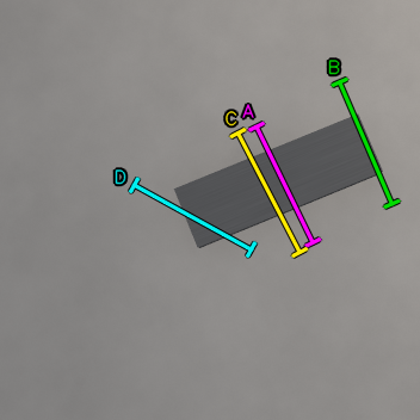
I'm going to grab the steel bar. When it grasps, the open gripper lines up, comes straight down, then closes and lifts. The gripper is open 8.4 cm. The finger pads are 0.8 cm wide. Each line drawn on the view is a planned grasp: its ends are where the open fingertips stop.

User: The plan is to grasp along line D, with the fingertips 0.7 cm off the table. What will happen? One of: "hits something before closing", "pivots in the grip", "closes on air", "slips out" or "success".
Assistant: slips out
